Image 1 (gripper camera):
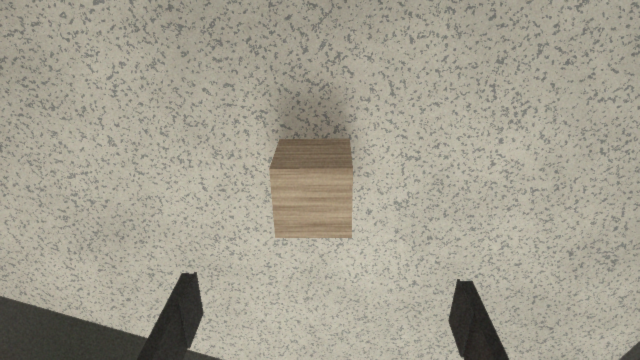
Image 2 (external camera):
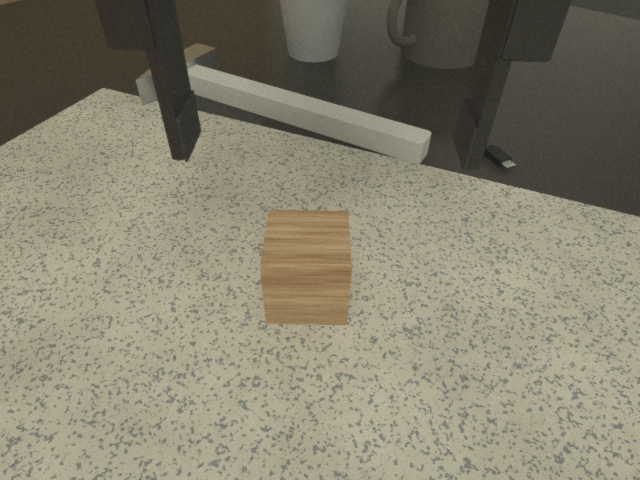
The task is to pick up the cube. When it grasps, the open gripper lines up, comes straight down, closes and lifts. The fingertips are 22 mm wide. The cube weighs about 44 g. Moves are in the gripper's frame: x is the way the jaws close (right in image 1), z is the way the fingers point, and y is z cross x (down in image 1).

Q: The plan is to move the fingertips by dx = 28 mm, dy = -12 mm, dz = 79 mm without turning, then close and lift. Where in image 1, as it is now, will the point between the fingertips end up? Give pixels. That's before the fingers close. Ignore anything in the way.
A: (377, 183)

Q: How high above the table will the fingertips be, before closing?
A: 19 mm

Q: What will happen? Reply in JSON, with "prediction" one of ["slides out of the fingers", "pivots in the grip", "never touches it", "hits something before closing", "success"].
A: {"prediction": "hits something before closing"}
